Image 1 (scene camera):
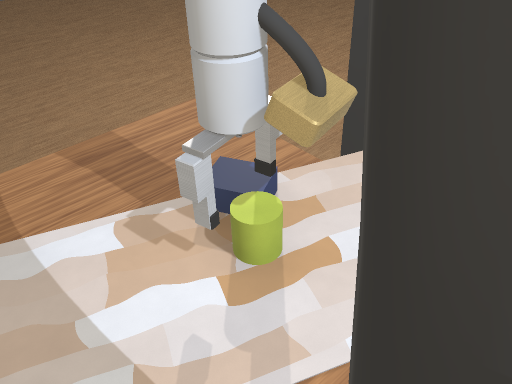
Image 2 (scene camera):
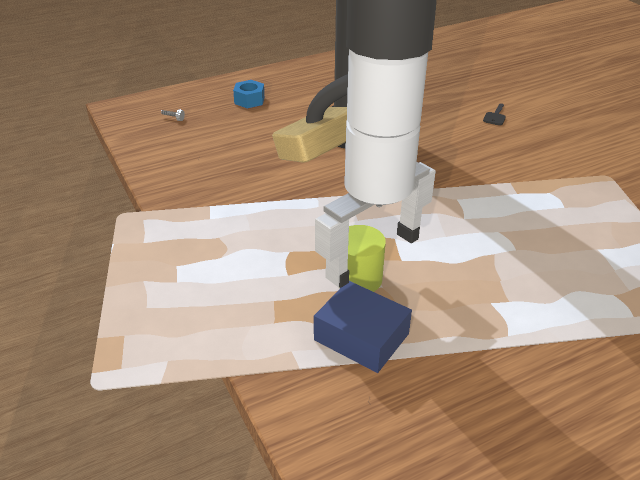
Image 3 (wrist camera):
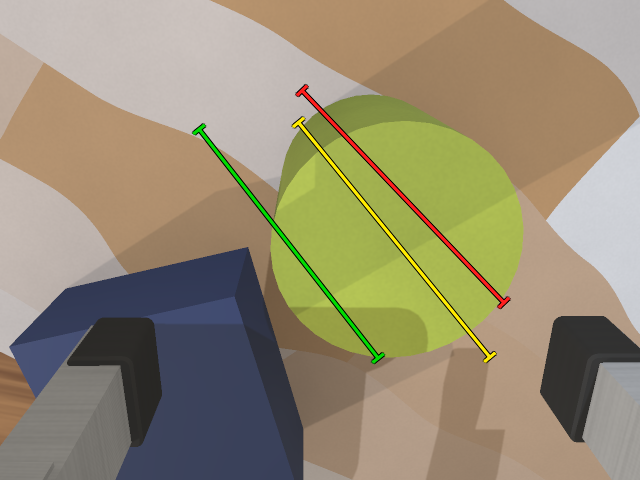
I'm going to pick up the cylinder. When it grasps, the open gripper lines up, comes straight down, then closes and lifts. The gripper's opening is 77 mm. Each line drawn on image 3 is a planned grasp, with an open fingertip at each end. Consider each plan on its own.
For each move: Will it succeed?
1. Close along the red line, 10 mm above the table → Yes
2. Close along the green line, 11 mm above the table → No
